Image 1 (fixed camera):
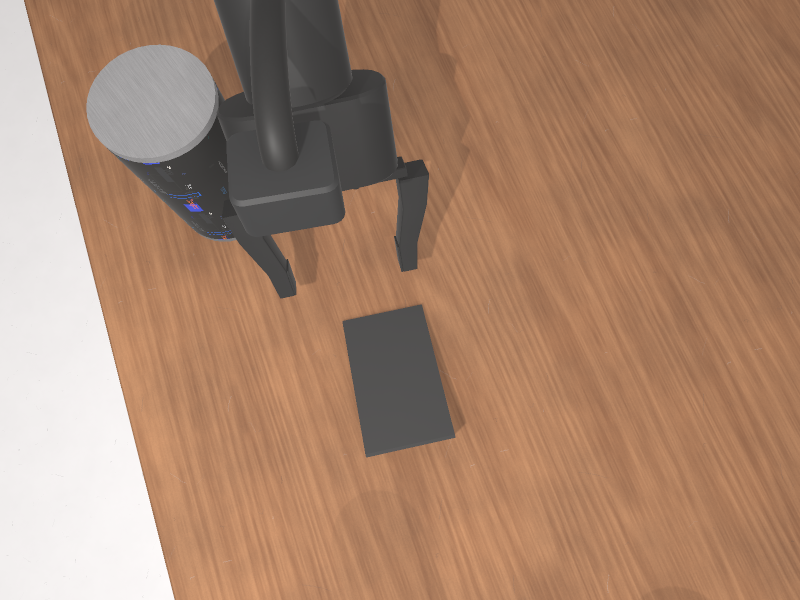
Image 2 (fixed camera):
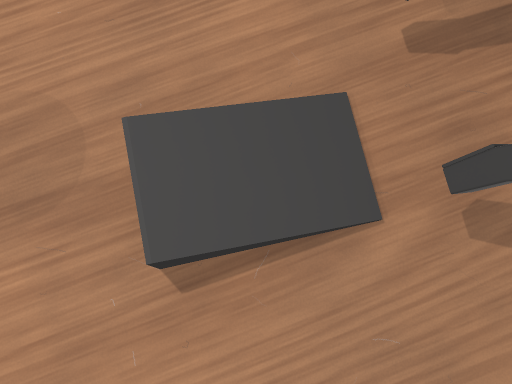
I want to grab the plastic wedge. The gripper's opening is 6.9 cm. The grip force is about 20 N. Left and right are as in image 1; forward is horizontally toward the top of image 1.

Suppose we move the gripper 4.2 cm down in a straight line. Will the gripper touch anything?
Yes.
